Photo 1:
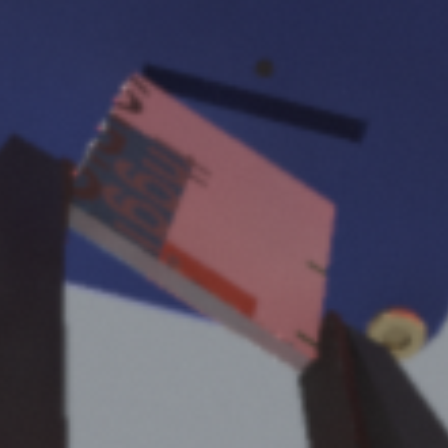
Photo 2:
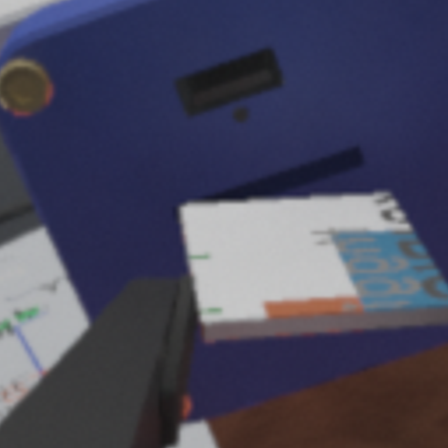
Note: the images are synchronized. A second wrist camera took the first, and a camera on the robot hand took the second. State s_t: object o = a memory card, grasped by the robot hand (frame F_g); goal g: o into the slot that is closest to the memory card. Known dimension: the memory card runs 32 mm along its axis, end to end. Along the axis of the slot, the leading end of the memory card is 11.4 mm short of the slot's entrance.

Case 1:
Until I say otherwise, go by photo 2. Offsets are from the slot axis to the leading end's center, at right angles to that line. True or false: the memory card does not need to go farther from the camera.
False

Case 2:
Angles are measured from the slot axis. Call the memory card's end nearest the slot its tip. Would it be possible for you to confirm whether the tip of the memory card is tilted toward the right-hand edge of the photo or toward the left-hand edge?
It is tilted toward the left-hand edge.

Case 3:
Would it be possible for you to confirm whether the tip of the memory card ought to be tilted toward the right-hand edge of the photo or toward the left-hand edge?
It ought to be tilted toward the right-hand edge.

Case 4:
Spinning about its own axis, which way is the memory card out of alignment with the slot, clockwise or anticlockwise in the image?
It's out clockwise.

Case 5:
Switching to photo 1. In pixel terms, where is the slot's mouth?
(253, 103)

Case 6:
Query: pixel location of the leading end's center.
(229, 147)

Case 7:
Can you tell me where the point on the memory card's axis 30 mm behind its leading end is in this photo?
(187, 277)

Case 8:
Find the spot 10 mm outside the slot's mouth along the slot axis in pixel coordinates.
(252, 138)

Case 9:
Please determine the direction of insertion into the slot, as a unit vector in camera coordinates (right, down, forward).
[0.07, -0.43, 0.90]

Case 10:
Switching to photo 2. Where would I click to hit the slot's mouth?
(268, 186)

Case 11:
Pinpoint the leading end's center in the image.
(286, 207)

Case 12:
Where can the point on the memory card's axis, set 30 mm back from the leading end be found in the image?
(328, 314)

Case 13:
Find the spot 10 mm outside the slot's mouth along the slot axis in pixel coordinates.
(271, 216)

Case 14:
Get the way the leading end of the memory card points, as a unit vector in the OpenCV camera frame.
[-0.14, -0.39, 0.91]

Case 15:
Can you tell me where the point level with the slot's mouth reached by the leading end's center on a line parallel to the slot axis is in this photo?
(281, 174)

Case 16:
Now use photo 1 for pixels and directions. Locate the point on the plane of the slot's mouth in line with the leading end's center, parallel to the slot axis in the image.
(232, 107)

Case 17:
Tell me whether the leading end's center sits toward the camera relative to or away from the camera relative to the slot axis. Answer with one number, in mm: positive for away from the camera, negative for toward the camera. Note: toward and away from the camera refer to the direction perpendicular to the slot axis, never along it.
+1

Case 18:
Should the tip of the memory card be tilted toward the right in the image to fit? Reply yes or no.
no

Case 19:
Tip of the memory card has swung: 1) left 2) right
2
